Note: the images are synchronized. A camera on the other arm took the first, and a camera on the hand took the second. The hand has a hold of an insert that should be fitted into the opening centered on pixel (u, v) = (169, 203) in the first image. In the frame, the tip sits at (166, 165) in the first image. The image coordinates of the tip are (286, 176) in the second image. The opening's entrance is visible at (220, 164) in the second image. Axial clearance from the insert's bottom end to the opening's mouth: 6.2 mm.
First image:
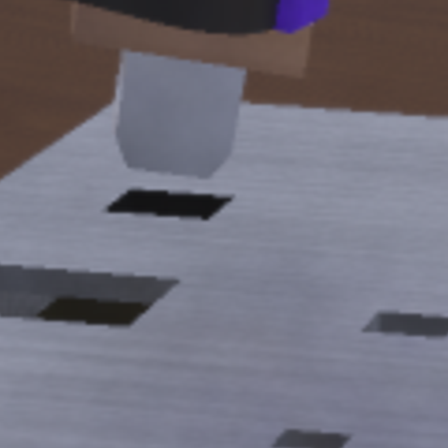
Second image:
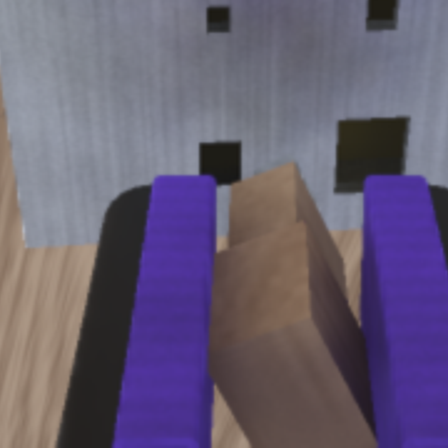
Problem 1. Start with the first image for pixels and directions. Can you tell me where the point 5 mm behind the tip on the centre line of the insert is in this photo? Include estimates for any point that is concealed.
(176, 104)
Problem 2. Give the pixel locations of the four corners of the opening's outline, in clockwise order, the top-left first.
(100, 211), (130, 188), (235, 196), (208, 219)
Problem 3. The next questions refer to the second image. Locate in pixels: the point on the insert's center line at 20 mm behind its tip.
(289, 279)
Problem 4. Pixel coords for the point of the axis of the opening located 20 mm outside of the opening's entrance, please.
(226, 282)
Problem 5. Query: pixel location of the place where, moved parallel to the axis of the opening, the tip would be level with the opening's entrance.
(282, 142)
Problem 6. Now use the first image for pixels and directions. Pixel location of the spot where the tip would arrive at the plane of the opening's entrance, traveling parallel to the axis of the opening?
(171, 242)
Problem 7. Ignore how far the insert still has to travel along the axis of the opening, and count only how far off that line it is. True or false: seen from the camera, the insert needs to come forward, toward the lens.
False
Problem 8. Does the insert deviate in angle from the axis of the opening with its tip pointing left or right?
left
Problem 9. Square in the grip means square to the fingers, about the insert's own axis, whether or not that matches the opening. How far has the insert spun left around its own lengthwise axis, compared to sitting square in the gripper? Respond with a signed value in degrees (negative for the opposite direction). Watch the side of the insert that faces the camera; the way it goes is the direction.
-23.9
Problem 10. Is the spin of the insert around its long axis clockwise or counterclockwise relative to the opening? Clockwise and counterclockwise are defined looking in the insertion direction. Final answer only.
counterclockwise
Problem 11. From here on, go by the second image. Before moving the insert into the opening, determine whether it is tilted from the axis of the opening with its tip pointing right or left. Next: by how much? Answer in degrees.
3.5° right
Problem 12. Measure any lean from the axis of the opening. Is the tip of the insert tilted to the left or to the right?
The tip is tilted to the right.
